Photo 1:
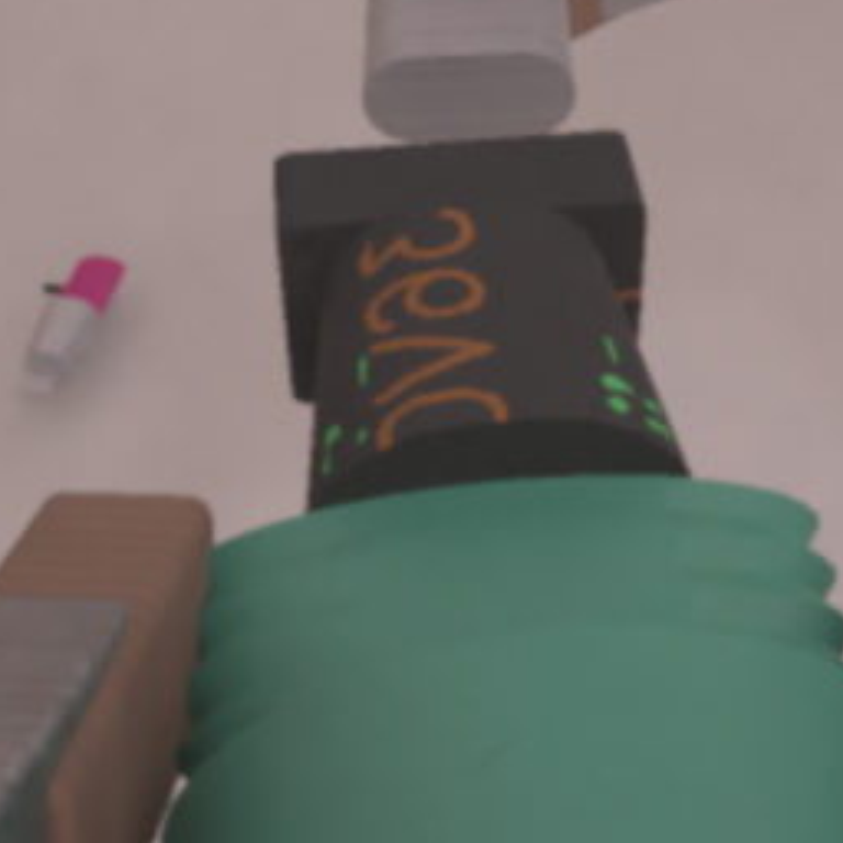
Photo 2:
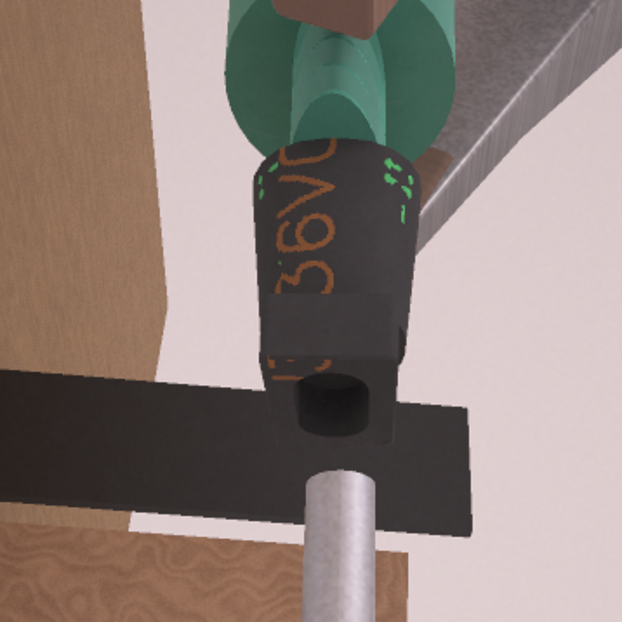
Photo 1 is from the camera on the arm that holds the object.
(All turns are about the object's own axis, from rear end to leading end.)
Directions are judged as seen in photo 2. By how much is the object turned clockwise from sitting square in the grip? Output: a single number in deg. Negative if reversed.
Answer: 0

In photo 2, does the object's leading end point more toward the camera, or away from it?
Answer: Toward
